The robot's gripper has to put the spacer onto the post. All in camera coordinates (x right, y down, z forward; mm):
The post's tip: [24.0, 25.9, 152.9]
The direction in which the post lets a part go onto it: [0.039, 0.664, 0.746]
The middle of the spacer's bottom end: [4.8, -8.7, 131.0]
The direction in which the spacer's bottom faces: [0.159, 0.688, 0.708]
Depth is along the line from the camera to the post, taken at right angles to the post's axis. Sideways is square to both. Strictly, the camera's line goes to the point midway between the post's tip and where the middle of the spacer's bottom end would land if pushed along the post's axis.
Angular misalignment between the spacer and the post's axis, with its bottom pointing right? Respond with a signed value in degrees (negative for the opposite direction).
7
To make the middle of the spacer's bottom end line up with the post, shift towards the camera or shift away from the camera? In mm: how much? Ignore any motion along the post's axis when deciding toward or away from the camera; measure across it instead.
towards, 9.2 mm
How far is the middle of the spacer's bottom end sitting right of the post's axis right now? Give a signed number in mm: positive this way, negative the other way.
-18.8
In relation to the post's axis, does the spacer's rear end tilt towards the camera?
no
